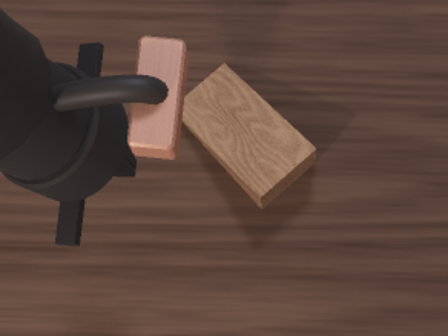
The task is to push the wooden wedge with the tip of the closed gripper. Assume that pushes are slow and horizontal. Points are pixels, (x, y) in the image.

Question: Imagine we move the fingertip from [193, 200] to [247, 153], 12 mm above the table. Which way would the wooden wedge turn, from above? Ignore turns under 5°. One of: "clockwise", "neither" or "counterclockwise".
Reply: neither
